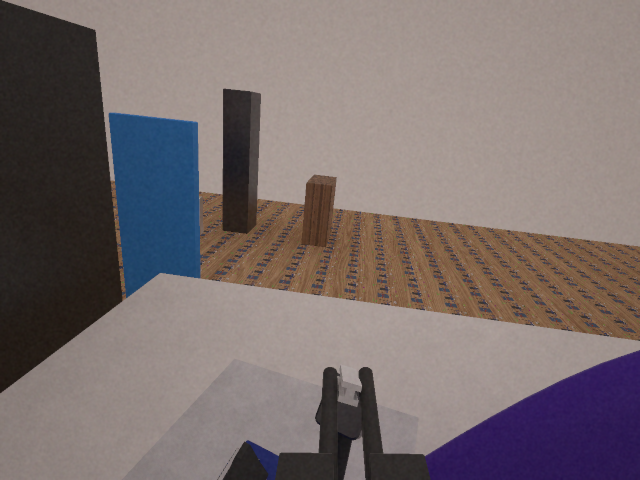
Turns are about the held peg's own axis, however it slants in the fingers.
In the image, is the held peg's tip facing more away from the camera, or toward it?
Away
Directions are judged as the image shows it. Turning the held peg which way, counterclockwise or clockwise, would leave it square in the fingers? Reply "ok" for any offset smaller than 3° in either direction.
Counterclockwise
